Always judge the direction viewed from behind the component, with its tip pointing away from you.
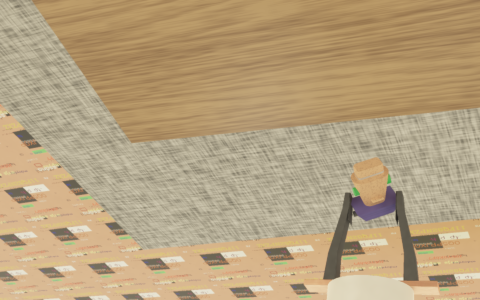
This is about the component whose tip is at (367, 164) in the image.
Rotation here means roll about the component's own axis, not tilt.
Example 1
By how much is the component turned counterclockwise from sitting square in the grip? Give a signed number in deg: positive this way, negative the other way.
-27.3
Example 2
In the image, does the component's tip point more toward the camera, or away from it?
Toward
